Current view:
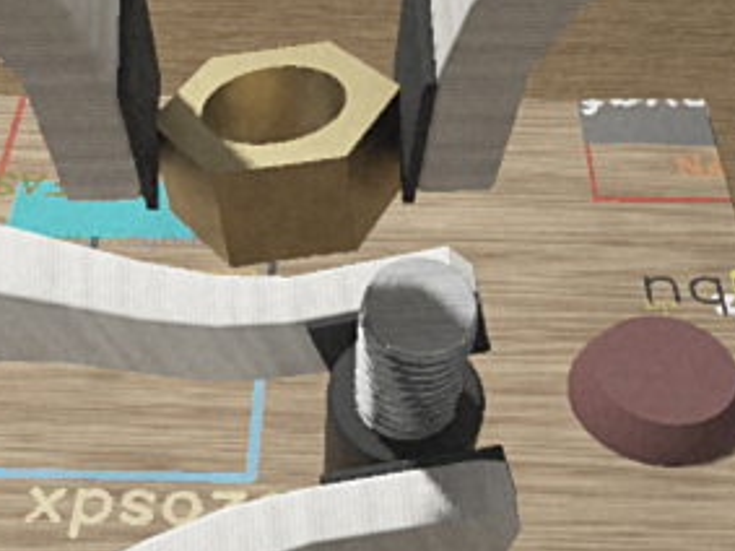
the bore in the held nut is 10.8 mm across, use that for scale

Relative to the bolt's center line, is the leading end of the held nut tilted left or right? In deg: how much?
8° right

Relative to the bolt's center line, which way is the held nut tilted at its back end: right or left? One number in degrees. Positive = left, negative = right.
8

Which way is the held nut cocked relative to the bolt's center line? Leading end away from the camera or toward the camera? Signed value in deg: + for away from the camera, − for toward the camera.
-19

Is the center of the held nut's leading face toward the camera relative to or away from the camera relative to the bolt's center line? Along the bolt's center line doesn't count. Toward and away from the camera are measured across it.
away

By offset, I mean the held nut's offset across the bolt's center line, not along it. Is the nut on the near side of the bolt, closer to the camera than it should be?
No
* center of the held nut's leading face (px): [288, 198]
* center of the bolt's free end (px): [420, 303]
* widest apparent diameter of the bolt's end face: 116 px
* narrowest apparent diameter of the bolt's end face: 98 px
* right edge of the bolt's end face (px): [478, 307]
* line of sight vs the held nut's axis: 55°
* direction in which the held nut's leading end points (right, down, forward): [0.13, 0.76, 0.64]
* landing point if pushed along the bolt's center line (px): [290, 272]
